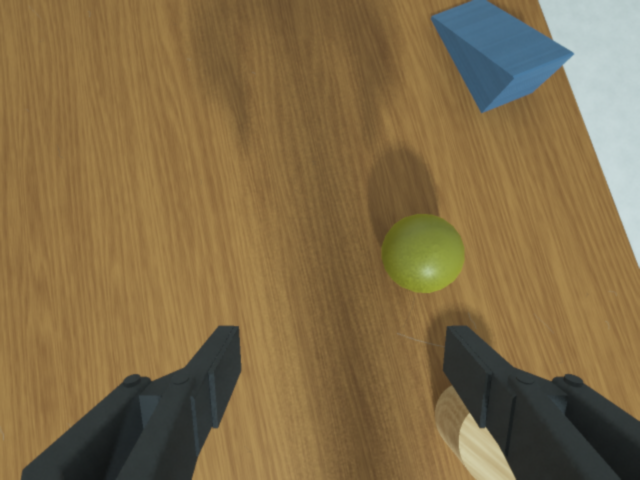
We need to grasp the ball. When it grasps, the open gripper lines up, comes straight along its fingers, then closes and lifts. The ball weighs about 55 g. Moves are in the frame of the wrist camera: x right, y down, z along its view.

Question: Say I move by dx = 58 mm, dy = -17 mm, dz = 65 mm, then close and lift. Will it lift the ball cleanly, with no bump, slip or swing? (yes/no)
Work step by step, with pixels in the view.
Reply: Open fingertips: (354, 287) and (492, 287)
Their height above the table: 41 mm
Way in: clear.
The fingers overlap it by 6 mm from their tips.
They meet a corner or a slope.
That's too steep for friction to hold.
Answer: no

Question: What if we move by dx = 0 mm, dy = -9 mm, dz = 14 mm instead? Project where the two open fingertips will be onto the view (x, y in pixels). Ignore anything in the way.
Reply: (248, 320) and (432, 320)

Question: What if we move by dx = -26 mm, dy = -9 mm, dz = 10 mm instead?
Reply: (192, 320) and (381, 320)

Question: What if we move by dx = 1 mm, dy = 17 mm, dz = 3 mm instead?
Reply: (244, 384) and (444, 384)

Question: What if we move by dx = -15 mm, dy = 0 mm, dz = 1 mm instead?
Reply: (207, 347) and (408, 347)

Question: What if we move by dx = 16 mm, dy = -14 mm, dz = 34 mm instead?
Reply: (285, 300) and (448, 300)

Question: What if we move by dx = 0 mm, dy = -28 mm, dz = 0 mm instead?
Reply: (240, 286) and (444, 286)

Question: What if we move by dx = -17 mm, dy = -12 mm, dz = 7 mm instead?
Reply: (208, 318) and (402, 318)

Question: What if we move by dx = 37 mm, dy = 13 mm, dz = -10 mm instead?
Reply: (323, 388) and (543, 388)
